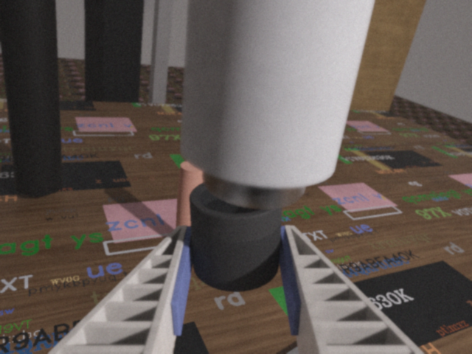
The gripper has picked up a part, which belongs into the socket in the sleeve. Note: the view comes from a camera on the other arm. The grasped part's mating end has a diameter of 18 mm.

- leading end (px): [252, 184]
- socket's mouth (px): [235, 194]
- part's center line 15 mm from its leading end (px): [264, 100]
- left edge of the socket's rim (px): [200, 193]
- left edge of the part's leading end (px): [204, 179]
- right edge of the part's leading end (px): [300, 190]
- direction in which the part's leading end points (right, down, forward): [-0.11, 0.91, 0.41]
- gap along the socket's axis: 20.1 mm
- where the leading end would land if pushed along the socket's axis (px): [250, 276]
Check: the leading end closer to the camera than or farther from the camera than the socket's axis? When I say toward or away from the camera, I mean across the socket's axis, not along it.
closer
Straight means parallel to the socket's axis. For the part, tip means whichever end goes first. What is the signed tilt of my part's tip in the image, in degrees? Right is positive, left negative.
-6°
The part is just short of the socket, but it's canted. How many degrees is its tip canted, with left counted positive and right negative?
+6°
